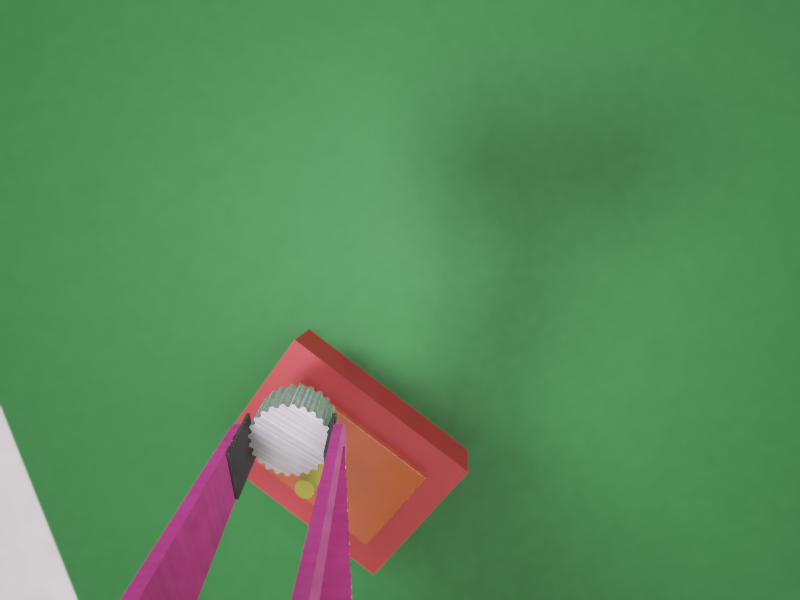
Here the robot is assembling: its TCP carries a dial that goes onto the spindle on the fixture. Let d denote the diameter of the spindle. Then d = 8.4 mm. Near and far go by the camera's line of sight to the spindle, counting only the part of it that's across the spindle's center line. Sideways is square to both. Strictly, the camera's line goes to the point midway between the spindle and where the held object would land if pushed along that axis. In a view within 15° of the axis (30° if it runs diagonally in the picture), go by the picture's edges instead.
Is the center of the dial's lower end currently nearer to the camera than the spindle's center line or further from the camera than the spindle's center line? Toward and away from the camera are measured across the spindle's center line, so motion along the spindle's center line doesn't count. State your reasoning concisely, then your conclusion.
Leading end at (298, 418), spindle at (304, 489)
Gap along the axis ≈ 5.5 mm
Pushed straight on, it lands at (303, 412)
Its miss has a component of 63.6 px nearer to the camera
Scale that way ≈ 2.16 px/mm
Offset = 63.6 / 2.16 = 29.4 mm
Answer: Nearer

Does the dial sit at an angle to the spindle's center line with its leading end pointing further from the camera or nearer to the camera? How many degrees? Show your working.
Leading end at (298, 418)
10 mm back along its center line: (292, 434)
If it were straight, that would be at (289, 431)
The difference has a component of 0.6 px further from the camera
At about 2.41 px/mm, that's 0.6 / 2.41 = 0.2 mm
Its tail end leans asin(0.2 / 10) = 1° that way, so its leading end points nearer to the camera
Answer: Nearer, 1°

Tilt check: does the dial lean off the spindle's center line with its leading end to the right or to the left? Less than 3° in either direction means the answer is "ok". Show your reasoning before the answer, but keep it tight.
Leading end at (298, 418)
10 mm back along its center line: (292, 434)
If it were straight, that would be at (289, 431)
The difference has a component of 4.8 px to the right
At about 2.73 px/mm, that's 4.8 / 2.73 = 1.8 mm
Its tail end leans asin(1.8 / 10) = 10° that way, so its leading end points to the left
Answer: Left

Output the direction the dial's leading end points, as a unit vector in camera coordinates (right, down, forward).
[0.00, -0.30, 0.95]

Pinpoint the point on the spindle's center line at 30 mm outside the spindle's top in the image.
(274, 541)

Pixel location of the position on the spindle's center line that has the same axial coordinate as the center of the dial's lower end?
(299, 497)

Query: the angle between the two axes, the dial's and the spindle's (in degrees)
10°
